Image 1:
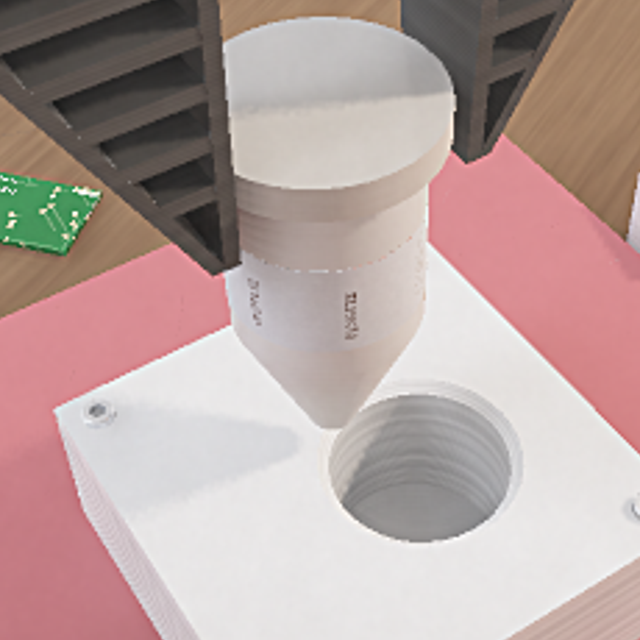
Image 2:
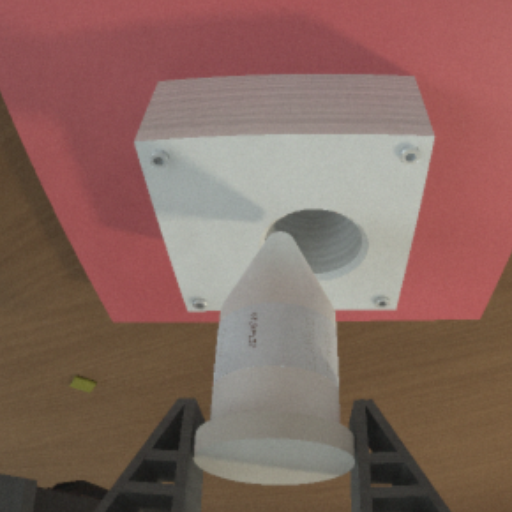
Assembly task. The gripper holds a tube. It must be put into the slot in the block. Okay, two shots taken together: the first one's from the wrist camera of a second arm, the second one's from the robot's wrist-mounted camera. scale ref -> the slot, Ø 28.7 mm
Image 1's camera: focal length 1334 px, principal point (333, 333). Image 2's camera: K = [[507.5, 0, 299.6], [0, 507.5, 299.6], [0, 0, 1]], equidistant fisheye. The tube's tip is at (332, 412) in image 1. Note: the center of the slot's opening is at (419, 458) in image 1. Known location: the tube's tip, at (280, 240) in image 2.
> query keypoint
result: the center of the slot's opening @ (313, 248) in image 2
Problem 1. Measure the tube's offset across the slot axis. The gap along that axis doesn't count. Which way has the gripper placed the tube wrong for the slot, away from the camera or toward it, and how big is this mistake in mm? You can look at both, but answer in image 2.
Toward the camera, 10.6 mm.
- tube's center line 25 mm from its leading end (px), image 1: (326, 301)
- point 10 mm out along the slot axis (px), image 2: (314, 275)
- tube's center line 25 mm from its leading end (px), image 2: (277, 318)
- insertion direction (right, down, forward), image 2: [0.00, -0.82, 0.58]
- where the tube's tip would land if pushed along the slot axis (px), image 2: (280, 222)
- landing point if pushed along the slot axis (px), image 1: (333, 438)
